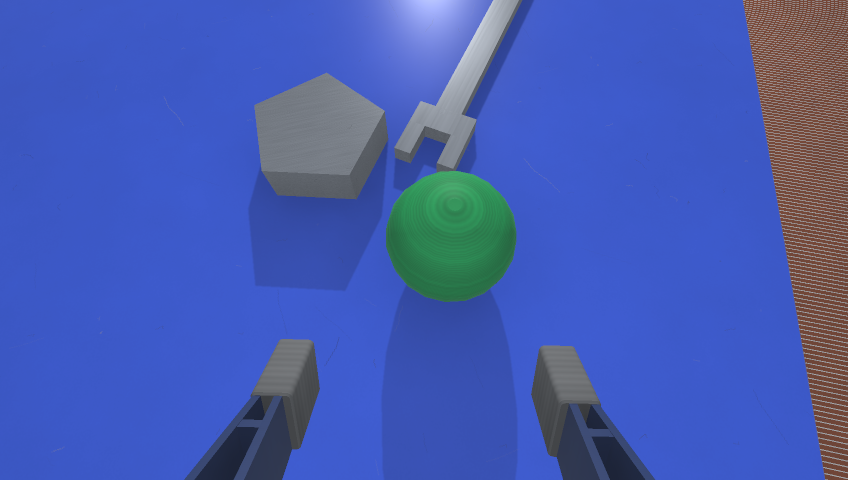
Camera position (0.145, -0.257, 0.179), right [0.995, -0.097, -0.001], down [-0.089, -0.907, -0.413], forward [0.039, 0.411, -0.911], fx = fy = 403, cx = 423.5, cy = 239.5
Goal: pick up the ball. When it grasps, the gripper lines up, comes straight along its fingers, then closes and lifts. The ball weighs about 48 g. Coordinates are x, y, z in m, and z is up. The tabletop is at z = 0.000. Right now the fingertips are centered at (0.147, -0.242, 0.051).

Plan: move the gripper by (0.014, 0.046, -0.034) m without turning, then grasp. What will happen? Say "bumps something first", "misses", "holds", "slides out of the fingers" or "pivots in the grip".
holds

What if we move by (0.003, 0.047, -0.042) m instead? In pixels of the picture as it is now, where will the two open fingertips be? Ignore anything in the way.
(349, 268) and (496, 272)
